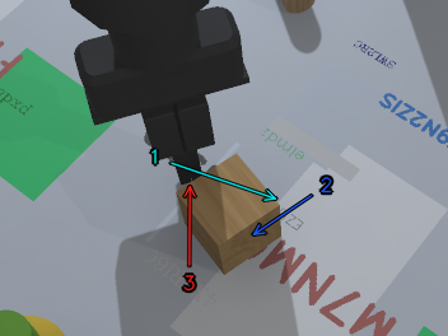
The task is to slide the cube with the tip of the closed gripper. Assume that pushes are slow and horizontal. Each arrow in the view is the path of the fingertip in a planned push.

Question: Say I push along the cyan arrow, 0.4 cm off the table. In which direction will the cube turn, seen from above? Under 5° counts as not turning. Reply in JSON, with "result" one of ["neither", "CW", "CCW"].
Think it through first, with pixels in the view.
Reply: The push goes from [170, 162] to [275, 198].
In the view, it goes mostly right.
The center of mass is at [230, 214]. Projected to the push's height, it's at [232, 227].
The push's line passes above the center of mass.
Pushing right, above the center of mass, turns it clockwise.
Answer: {"result": "CW"}
